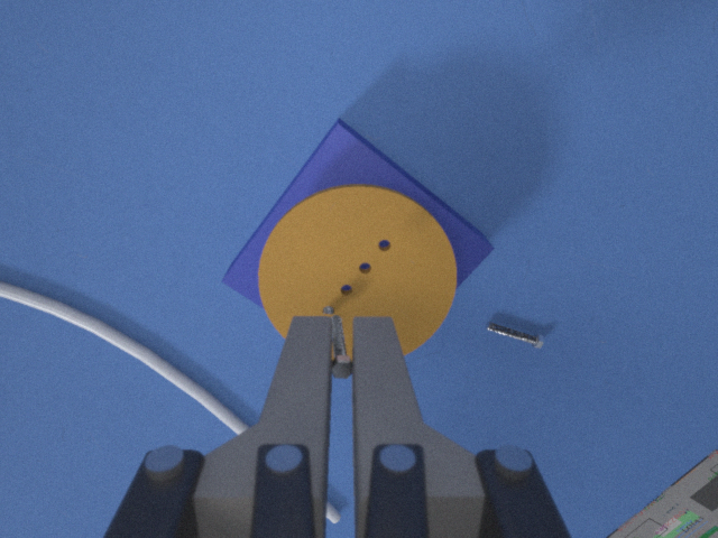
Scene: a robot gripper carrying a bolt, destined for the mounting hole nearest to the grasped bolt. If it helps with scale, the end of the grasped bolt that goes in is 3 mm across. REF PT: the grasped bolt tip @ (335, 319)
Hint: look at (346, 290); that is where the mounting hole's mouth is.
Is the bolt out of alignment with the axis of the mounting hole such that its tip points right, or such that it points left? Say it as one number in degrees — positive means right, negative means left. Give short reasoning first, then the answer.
Tip at (335, 319)
20 mm back along its center line: (341, 365)
If it were straight, that would be at (333, 365)
The difference has a component of 7.9 px right
At about 4.63 px/mm, that's 7.9 / 4.63 = 1.7 mm
Its back end leans asin(1.7 / 20) = 5° that way, so its tip points left
Answer: -5
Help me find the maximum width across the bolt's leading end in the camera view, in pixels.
12
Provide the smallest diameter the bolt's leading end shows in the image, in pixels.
10
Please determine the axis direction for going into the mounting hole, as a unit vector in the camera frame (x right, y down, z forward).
[-0.03, -0.40, 0.92]
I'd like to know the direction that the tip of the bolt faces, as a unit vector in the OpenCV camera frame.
[-0.11, -0.41, 0.91]
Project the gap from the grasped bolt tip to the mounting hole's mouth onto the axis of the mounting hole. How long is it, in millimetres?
17.6 mm
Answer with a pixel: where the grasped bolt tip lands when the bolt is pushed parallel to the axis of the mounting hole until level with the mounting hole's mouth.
(336, 289)
